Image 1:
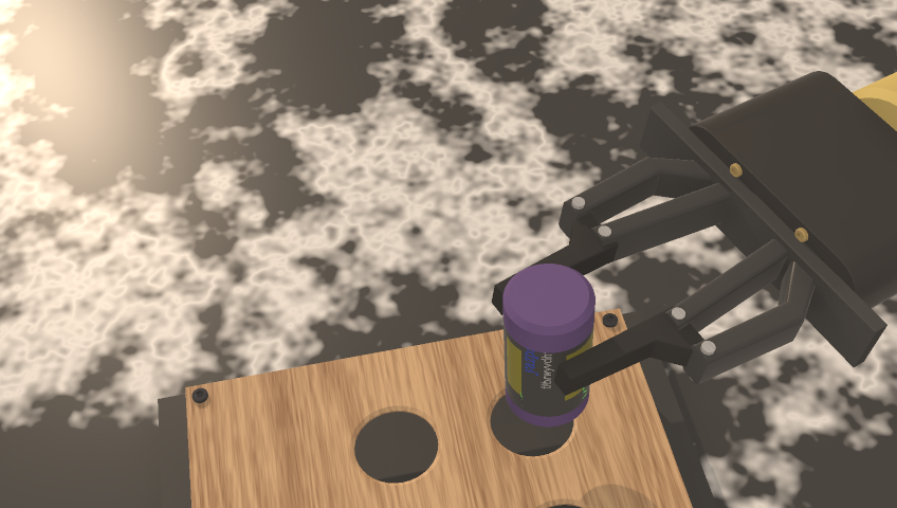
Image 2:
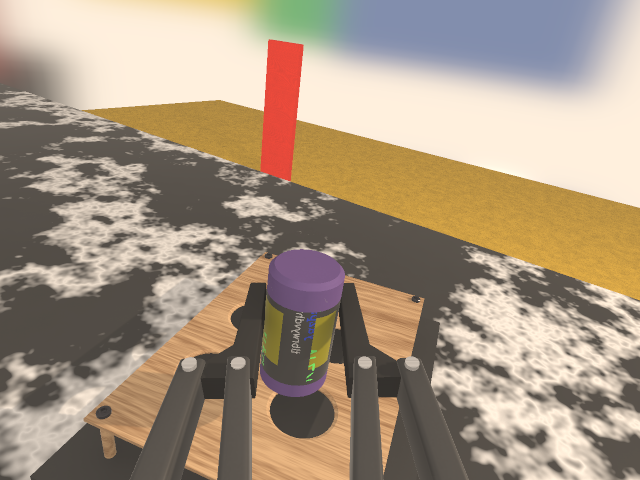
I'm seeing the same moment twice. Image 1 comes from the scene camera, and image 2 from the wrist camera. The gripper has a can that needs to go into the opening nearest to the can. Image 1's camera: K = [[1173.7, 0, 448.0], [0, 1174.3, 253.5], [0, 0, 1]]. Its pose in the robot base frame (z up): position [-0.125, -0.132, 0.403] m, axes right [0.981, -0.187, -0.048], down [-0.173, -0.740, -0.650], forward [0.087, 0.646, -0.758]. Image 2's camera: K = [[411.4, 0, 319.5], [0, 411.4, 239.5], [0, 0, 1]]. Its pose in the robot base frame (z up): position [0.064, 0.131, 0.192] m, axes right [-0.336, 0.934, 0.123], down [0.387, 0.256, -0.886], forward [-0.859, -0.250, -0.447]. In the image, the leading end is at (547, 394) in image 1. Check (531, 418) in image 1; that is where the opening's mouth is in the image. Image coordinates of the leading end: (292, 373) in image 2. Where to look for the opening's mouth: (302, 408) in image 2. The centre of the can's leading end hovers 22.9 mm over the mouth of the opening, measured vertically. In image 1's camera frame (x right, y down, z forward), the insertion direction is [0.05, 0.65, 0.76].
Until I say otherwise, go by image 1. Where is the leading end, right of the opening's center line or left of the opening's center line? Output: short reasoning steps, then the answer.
Leading end at (547, 394), opening at (531, 418)
Gap along the axis ≈ 22.9 mm
Pushed straight in, it lands at (546, 429)
Its miss has a component of 14.4 px right
Scale that way ≈ 2.75 px/mm
Offset = 14.4 / 2.75 = 5.2 mm
Final answer: Right

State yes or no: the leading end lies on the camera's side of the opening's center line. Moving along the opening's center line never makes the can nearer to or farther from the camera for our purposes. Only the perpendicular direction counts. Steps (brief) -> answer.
Image 1: leading end at (547, 394), opening at (531, 418)
Image 2: leading end at (292, 373), opening at (302, 408)
Let g be the gap along the axis, d the offset away from image 1's camera, and s the offset to the right in image 1
s ≈ 5.2 mm
In image 1 it looks 8.5 mm out along the axis: 0.54 g + 0.84 d - 0.01 s = 8.5
In image 2 it looks 13.3 mm out along the axis: 0.66 g - 0.37 d - 0.65 s = 13.3
Solving: g = 22.8 mm, d = -4.5 mm
Final answer: Yes

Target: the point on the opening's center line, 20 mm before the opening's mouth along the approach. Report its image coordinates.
(532, 388)

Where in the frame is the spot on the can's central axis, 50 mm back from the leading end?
(548, 305)

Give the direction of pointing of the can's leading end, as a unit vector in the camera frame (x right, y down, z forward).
[0.05, 0.66, 0.75]

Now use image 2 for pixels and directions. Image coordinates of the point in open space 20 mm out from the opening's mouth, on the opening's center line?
(307, 377)

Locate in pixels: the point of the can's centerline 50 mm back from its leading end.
(306, 277)

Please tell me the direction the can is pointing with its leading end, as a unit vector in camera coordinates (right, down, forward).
[-0.13, 0.89, 0.45]

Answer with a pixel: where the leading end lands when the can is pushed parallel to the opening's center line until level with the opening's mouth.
(288, 410)
